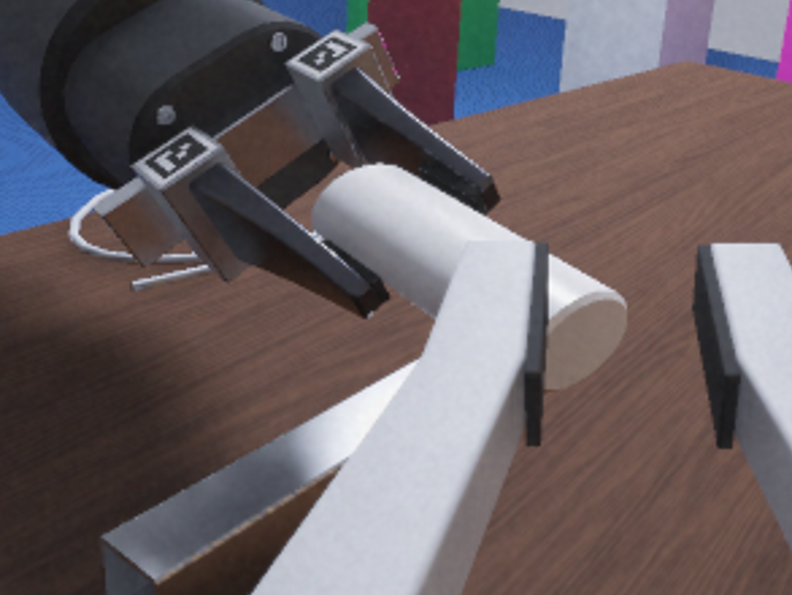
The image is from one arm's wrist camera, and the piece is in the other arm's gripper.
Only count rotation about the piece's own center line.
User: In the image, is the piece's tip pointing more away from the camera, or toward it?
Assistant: Toward

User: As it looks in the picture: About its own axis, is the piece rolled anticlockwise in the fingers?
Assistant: No

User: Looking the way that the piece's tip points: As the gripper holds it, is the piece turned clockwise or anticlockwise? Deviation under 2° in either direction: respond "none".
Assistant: Anticlockwise
